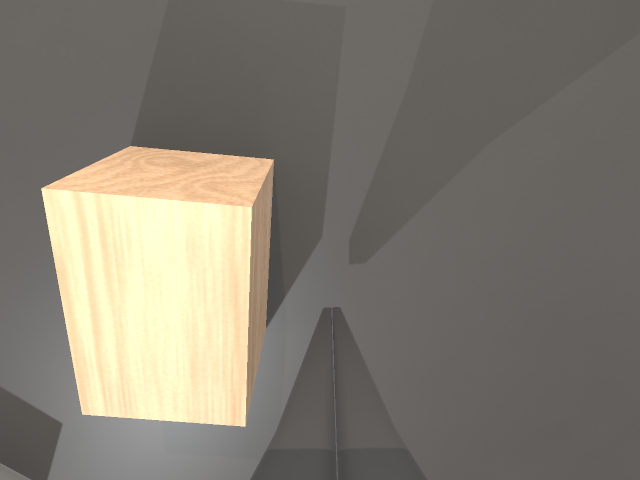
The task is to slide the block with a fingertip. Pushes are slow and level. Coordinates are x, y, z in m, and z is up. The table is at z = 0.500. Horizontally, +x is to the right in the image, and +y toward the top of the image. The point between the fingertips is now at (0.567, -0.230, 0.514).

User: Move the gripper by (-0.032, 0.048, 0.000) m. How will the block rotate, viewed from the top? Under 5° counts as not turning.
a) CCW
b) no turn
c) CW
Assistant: a
